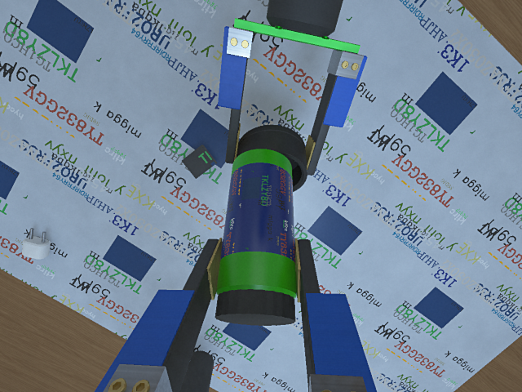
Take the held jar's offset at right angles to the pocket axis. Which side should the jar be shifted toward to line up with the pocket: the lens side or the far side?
the far side
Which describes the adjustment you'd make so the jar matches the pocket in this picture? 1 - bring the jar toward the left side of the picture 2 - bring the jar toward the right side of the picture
2
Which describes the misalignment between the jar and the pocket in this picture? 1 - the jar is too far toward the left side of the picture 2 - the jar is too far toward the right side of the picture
1
